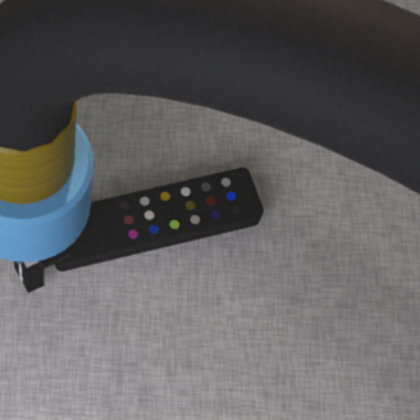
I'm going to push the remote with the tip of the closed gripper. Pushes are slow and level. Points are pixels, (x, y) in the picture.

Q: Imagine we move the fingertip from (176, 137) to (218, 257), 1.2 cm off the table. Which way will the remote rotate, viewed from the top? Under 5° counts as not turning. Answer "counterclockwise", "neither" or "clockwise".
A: clockwise
